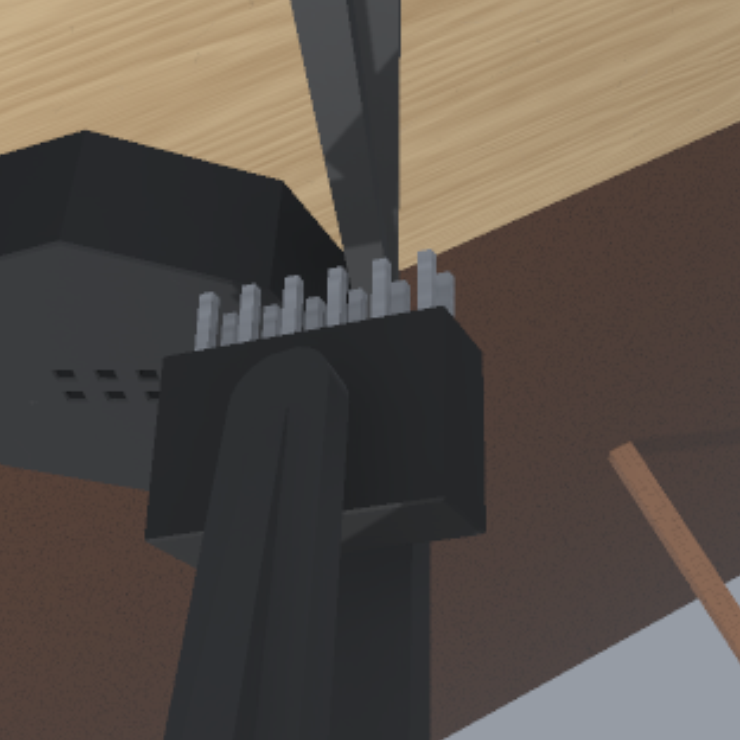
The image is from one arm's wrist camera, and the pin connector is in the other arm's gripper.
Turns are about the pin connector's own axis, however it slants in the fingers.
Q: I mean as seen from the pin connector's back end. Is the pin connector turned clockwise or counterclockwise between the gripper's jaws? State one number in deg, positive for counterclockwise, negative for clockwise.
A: -3.7

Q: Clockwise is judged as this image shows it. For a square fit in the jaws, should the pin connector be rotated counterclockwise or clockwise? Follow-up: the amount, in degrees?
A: counterclockwise, 3.7°

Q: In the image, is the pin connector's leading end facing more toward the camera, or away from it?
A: away
